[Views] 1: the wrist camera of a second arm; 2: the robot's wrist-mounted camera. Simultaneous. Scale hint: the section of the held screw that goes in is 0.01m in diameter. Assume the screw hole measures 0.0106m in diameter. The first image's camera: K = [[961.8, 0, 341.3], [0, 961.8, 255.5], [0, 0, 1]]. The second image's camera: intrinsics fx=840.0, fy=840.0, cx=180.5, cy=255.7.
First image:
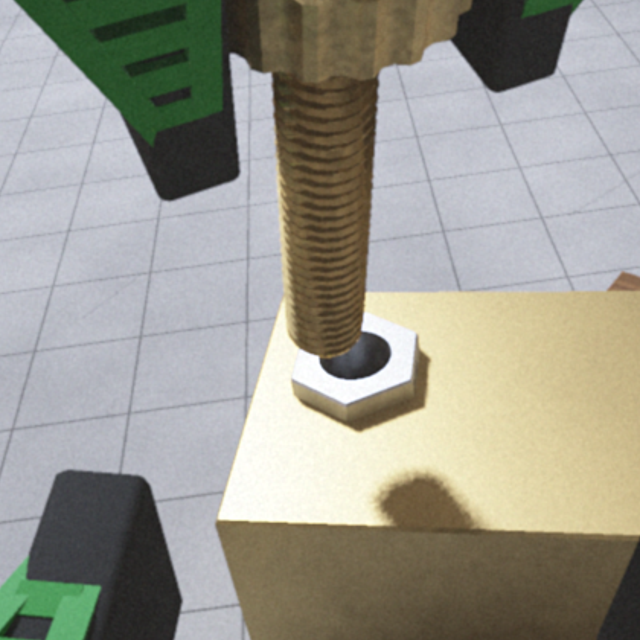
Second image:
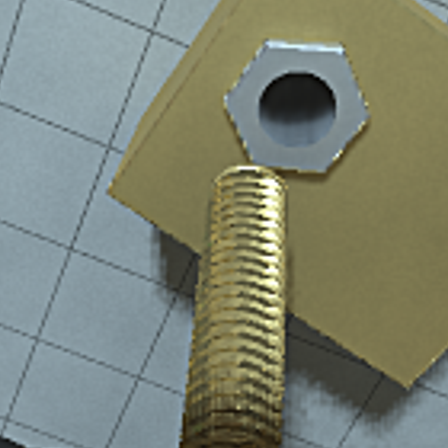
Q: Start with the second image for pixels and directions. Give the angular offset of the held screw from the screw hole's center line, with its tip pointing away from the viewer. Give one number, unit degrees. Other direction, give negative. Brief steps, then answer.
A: Tip at (248, 193)
30 mm back along its center line: (234, 390)
If it were straight, that would be at (242, 311)
The difference has a component of 88.2 px away from the viewer
At about 8.87 px/mm, that's 88.2 / 8.87 = 9.9 mm
Its tail end leans asin(9.9 / 30) = 19° that way, so its tip points toward the viewer
Answer: -19
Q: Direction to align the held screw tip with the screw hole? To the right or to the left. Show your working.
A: Tip at (248, 193), screw hole at (297, 110)
Gap along the axis ≈ 13.3 mm
Pushed straight in, it lands at (250, 157)
Its miss has a component of 48.3 px to the left
Scale that way ≈ 7.36 px/mm
Offset = 48.3 / 7.36 = 6.6 mm
Answer: right
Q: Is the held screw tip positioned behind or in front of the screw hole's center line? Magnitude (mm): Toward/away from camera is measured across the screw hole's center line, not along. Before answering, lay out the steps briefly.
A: The second image: tip at (248, 193), screw hole at (297, 110)
The first image: tip at (324, 325), screw hole at (355, 354)
Let g be the gap along the axis, d the offset away from the second image's camera, and s the offset to the right in the second image
s ≈ -6.6 mm
In the second image it looks 9.2 mm out along the axis: 0.28 g + 0.96 d + 0.1 s = 9.2
In the first image it looks 4.2 mm out along the axis: 0.75 g - 0.6 d + 0.28 s = 4.2
Solving: g = 13.2 mm, d = 6.4 mm
Answer: behind, 6.4 mm
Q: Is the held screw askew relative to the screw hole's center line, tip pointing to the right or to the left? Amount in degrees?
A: right, 2°
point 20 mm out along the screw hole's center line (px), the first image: (337, 240)
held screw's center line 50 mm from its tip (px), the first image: (325, 12)
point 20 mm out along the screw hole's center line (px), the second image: (303, 159)
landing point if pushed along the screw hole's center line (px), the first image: (337, 400)
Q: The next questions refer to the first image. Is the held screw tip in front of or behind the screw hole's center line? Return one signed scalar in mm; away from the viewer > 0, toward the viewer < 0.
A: -8.6
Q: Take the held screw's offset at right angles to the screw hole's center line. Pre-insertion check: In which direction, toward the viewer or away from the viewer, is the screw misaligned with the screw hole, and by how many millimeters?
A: Toward the viewer, 8.6 mm
